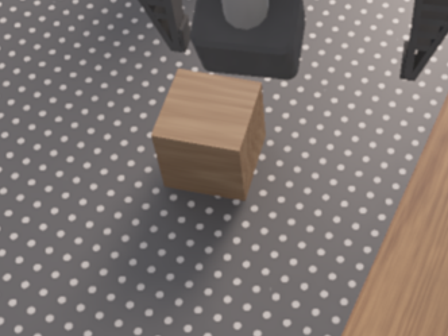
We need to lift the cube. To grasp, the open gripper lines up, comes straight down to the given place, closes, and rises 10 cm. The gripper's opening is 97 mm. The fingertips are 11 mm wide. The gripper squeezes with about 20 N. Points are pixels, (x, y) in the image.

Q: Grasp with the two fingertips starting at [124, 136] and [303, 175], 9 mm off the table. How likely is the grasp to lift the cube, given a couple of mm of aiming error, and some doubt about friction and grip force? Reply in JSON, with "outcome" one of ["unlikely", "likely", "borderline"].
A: {"outcome": "likely"}
